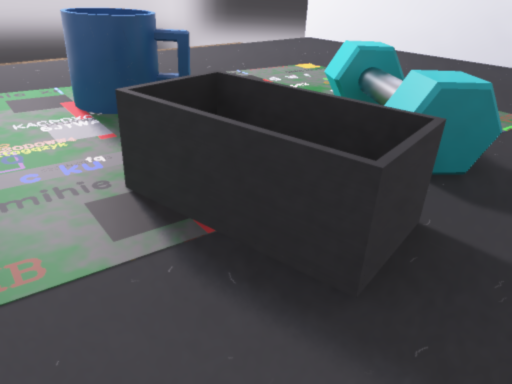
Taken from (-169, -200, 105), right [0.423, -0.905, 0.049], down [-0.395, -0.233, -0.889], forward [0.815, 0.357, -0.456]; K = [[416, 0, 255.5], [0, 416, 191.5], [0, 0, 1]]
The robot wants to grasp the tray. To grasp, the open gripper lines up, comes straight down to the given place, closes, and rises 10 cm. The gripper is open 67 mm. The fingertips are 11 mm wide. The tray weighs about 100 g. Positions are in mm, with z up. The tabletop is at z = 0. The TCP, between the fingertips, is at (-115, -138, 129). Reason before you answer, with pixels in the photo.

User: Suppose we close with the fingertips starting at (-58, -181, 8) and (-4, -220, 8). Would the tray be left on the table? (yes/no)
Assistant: Open fingertips: (327, 302) and (456, 254)
Their height above the table: 8 mm
Way in: clear.
The fingers overlap it by 44 mm from their tips.
They meet a corner or a slope.
That's too steep for friction to hold.
Answer: yes
